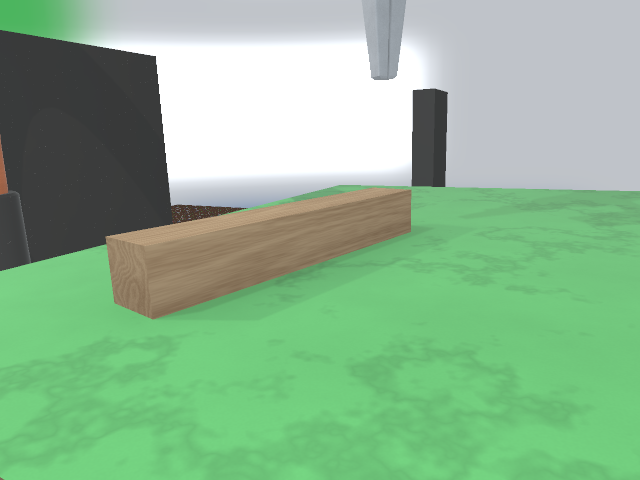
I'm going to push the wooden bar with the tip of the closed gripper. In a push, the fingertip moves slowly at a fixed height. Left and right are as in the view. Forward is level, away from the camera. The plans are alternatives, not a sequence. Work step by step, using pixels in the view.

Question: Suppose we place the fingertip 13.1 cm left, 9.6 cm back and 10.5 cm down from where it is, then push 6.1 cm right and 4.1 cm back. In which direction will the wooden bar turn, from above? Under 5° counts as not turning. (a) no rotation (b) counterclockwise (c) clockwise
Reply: Center of mass: (296, 233)
Path: (178, 259) to (279, 277)
Looking along the push, its line passes 5.0 cm right of the center of mass.
Pushing on the right turns it counterclockwise.
Answer: b

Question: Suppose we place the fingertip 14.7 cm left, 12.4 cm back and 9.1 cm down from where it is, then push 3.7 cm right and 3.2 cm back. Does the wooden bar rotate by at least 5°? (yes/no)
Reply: Center of mass: (296, 233)
Path: (128, 247) to (184, 260)
Looking along the push, its line passes 8.7 cm right of the center of mass.
Pushing on the right turns it counterclockwise.
Answer: yes

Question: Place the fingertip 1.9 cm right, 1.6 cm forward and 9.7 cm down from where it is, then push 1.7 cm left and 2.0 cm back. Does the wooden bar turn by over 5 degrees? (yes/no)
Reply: Center of mass: (296, 233)
Path: (405, 208) to (387, 212)
The line of the push goes through the center of mass.
That leaves almost no lever to turn it.
Answer: no
